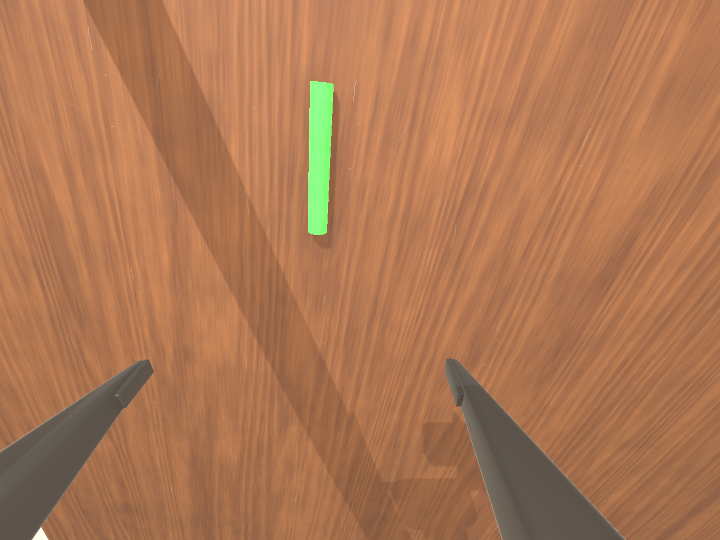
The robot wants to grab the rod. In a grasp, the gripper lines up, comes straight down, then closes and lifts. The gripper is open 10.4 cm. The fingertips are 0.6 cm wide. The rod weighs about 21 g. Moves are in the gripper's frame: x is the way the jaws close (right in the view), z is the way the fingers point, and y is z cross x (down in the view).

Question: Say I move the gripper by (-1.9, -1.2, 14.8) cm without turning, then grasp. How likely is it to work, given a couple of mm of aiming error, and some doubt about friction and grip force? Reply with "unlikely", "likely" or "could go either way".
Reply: unlikely
